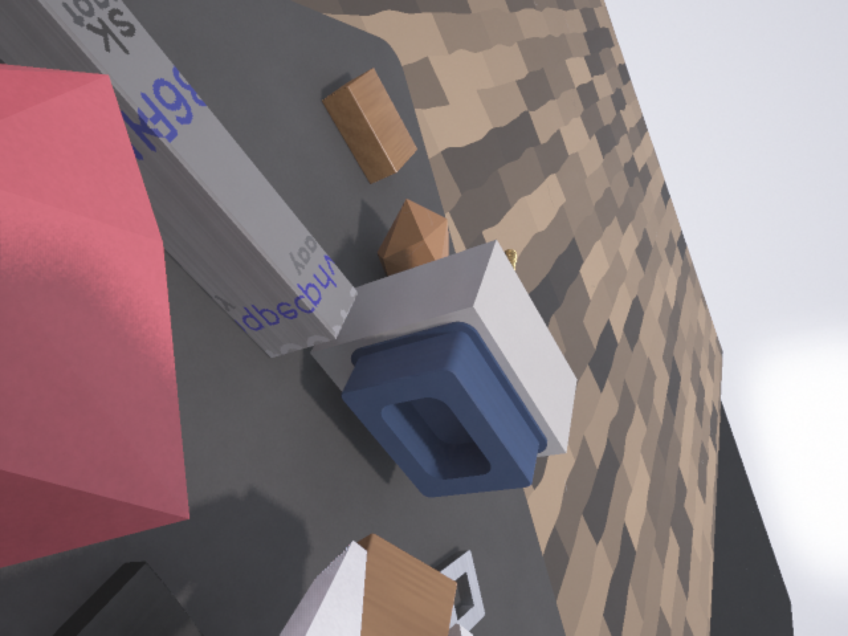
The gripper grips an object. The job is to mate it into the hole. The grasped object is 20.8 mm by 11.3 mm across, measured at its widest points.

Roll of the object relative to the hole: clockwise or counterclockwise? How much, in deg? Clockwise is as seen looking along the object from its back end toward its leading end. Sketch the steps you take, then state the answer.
Across its leading end, its midline runs from (356, 541) to (441, 590)
Matched to the hole, that would run from (370, 536) to (426, 594)
So it's rolled about 22° counterclockwise
Answer: counterclockwise, 22 degrees
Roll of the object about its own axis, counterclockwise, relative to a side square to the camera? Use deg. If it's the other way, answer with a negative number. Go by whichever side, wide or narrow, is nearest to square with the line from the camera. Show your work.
Across its leading end, its midline runs from (356, 541) to (441, 590)
Square to the camera, that would run from (348, 552) to (451, 580)
So it's rolled about 28° clockwise
Answer: -28
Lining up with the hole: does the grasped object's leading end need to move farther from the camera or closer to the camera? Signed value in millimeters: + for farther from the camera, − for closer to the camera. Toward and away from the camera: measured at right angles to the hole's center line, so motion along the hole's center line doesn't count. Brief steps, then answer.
Leading end at (399, 566), hole at (436, 440)
Gap along the axis ≈ 35.4 mm
Pushed straight in, it lands at (445, 427)
Its miss has a component of 15.2 px closer to the camera
Scale that way ≈ 2.54 px/mm
Offset = 15.2 / 2.54 = 6.0 mm
Answer: 6.0
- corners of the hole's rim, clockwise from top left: (374, 408), (440, 394), (497, 473), (433, 481)
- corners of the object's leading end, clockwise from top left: (341, 550), (372, 531), (458, 582), (424, 597)
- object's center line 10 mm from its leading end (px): (387, 617)
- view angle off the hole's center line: 54 degrees
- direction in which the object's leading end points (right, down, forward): [0.21, -0.63, 0.75]
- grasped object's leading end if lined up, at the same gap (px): (390, 577)
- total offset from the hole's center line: 6.1 mm
